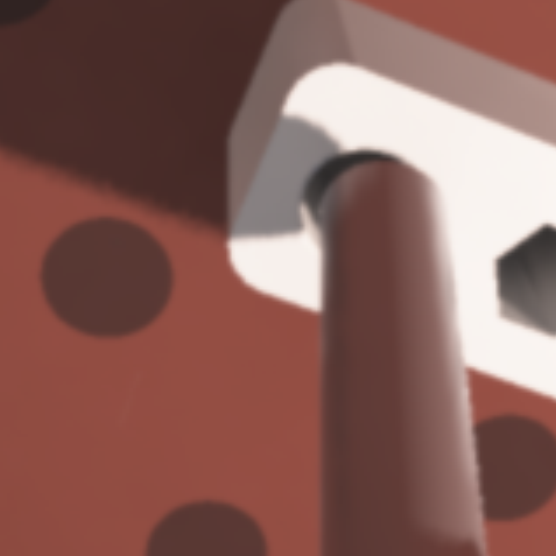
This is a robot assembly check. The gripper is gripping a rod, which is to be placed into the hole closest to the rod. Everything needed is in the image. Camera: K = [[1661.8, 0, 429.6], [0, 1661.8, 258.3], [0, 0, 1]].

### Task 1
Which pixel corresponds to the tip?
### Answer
(383, 214)

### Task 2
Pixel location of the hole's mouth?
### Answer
(363, 210)

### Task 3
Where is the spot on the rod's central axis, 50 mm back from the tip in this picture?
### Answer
(401, 528)

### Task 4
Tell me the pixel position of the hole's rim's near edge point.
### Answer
(349, 152)

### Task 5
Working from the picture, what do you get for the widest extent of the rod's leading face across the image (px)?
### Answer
128 px

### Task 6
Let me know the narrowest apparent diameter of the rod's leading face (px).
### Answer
105 px

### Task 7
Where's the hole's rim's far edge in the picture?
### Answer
(377, 265)

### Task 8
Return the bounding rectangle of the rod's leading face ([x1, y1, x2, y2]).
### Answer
[319, 160, 447, 266]

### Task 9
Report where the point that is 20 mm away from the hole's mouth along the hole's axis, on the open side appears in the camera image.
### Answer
(378, 271)

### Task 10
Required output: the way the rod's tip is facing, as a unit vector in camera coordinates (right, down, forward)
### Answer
[-0.06, -0.59, 0.80]

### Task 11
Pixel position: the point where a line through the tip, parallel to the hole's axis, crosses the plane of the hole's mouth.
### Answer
(376, 189)

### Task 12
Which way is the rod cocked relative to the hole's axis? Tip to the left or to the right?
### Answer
right

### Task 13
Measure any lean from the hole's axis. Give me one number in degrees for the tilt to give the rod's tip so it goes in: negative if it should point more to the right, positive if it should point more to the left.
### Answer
+6.3°

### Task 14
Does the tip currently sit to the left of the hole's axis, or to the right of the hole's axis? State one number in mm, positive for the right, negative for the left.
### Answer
2.1

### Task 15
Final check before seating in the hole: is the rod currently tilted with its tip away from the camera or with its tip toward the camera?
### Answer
It is tilted with its tip 13.9° toward the camera.

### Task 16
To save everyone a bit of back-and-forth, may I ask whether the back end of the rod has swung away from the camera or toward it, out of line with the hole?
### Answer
Away

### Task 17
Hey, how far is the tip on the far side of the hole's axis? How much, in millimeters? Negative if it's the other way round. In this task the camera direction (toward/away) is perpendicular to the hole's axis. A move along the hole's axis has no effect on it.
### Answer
-2.2

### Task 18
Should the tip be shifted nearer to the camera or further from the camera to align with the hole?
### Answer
further
